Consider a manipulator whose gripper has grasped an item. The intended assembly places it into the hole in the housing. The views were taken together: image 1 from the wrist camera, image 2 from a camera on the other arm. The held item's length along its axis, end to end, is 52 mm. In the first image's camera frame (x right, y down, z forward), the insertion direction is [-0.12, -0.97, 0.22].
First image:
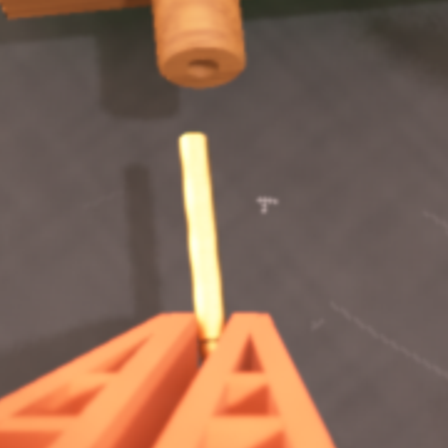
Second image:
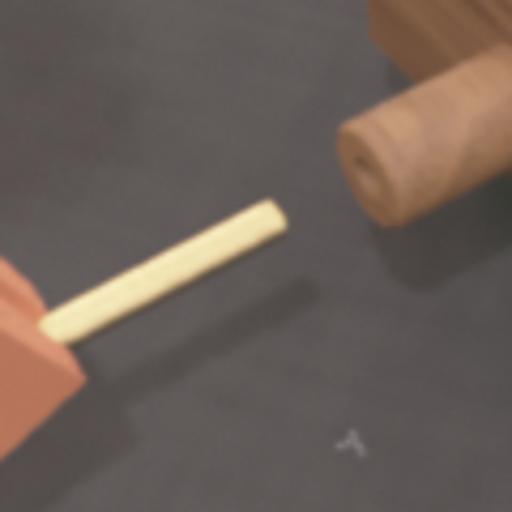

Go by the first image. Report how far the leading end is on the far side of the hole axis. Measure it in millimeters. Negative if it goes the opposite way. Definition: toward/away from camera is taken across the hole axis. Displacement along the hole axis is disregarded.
2
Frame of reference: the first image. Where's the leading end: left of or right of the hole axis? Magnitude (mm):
2 mm left
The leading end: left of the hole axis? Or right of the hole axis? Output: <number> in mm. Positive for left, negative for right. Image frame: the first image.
2
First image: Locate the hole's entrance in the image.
(202, 68)
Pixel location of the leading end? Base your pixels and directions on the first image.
(193, 138)
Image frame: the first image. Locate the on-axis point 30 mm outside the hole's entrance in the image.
(229, 331)
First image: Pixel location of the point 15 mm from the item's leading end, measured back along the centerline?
(206, 268)
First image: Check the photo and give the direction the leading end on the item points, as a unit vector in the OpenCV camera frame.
[-0.12, -0.97, 0.22]
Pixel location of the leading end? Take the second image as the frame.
(278, 218)
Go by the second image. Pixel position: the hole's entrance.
(367, 178)
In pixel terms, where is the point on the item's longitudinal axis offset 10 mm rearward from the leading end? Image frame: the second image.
(171, 274)
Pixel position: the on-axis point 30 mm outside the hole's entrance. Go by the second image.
(40, 350)
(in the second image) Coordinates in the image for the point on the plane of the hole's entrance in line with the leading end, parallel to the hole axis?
(355, 177)
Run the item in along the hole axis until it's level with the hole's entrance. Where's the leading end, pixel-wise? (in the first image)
(187, 76)
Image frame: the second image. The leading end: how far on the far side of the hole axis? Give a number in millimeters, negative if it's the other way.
2
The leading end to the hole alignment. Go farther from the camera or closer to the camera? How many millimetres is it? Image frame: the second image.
2 mm closer
